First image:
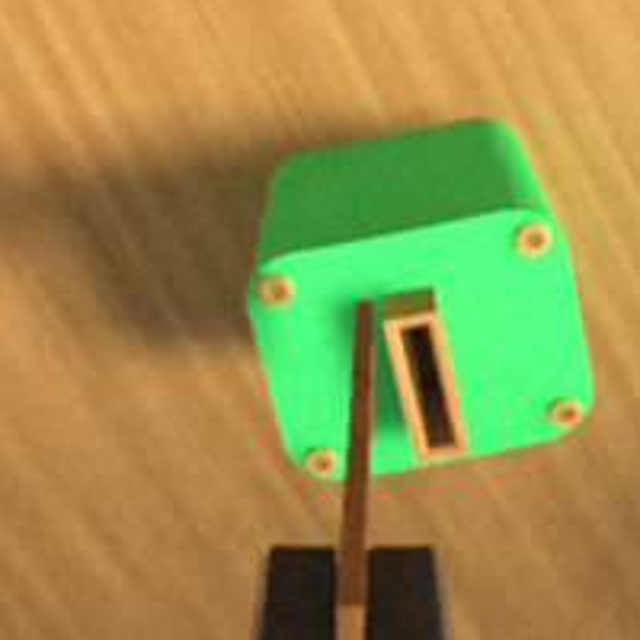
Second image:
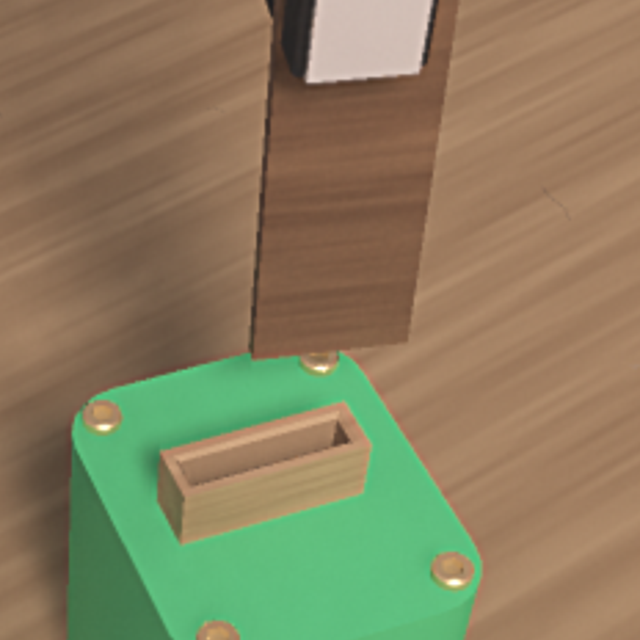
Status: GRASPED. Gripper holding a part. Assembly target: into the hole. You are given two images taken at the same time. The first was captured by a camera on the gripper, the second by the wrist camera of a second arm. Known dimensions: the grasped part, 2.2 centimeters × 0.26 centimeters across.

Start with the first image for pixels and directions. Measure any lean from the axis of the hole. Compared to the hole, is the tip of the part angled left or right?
Right.

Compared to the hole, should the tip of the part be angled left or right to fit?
Left.

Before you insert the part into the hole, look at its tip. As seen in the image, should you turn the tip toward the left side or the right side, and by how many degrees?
The left side, 1.9 degrees

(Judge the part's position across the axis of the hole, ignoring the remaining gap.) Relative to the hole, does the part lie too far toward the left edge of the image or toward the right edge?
It lies too far toward the left edge.

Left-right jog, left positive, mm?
-9 mm

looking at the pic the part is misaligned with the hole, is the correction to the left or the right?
to the right

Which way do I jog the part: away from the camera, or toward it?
away

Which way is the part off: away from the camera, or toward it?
toward

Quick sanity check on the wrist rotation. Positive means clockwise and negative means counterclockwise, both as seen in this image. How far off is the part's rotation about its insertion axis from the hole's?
12.0°

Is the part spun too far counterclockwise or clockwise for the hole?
Clockwise

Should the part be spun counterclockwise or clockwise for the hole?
Counterclockwise
